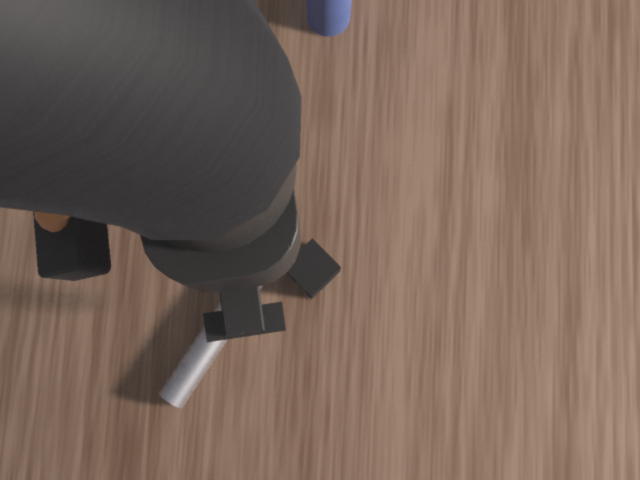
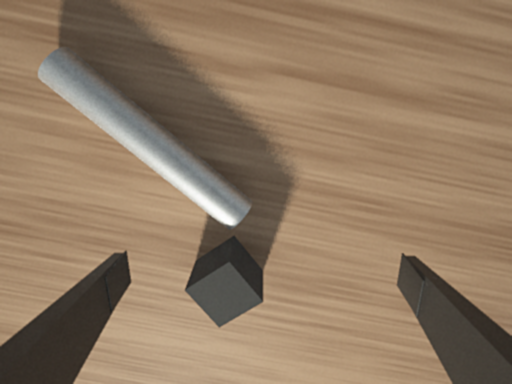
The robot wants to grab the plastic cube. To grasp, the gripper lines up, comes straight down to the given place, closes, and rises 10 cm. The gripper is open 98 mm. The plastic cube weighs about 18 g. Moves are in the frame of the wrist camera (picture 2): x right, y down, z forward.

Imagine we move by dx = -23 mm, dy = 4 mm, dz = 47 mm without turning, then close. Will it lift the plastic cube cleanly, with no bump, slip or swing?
No

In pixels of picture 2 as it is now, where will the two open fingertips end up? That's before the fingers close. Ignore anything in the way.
(119, 254) and (313, 256)

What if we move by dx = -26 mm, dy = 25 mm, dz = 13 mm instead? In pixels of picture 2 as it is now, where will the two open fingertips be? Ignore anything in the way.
(77, 321) and (319, 324)

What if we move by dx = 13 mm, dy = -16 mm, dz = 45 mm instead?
(188, 215) and (385, 216)

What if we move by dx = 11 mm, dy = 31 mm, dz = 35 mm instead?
(181, 316) and (390, 319)

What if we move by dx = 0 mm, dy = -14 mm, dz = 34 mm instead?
(157, 219) and (367, 221)

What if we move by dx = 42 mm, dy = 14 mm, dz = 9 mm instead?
(244, 296) and (497, 299)

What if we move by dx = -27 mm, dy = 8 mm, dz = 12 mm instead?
(73, 279) and (317, 282)

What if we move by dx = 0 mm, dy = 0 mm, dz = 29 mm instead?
(153, 252) and (370, 254)
